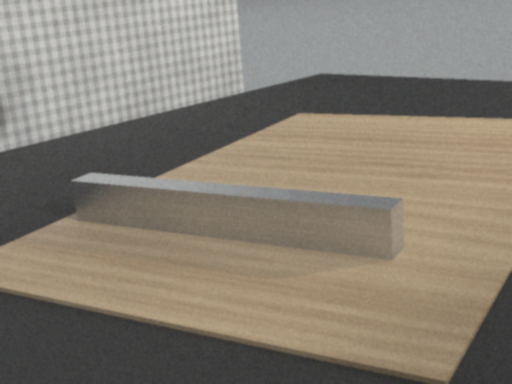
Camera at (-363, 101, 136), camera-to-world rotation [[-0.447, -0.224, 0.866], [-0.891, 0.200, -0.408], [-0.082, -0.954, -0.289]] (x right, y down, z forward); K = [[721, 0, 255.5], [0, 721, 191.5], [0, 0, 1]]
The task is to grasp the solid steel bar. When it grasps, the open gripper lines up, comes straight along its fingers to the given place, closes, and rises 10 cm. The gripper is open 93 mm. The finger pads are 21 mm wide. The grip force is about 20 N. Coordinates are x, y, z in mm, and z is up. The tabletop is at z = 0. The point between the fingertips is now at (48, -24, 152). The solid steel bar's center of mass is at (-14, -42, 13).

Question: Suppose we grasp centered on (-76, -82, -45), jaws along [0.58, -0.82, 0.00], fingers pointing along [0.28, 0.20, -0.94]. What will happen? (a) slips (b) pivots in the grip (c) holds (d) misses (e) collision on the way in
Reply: e
